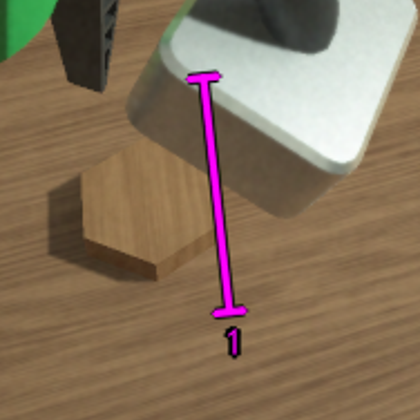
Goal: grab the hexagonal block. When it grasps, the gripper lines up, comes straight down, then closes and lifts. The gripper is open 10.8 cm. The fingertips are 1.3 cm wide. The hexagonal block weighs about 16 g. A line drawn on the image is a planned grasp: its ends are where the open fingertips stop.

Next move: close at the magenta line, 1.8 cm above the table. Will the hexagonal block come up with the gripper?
No
